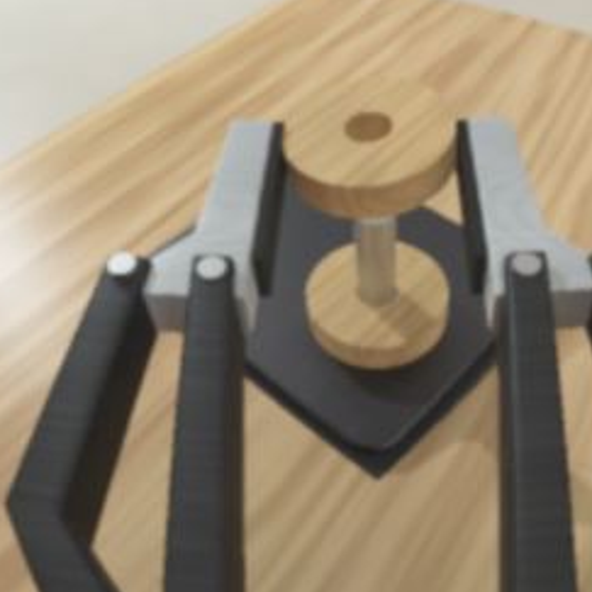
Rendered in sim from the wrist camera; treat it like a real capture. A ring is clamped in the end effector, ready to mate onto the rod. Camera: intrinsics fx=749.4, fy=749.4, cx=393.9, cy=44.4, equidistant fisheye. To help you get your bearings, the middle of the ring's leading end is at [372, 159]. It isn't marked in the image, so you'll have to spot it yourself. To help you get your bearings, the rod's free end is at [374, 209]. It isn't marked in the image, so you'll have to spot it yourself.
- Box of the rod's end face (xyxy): [353, 195, 395, 224]
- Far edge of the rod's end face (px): [374, 195]
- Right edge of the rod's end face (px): [395, 209]
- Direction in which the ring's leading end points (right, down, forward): [0.09, 0.84, 0.53]
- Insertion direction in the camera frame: [0.00, 0.85, 0.52]
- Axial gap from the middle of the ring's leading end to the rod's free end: 15.1 mm
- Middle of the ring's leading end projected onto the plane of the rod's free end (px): [374, 212]
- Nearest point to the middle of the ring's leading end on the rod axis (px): [373, 156]
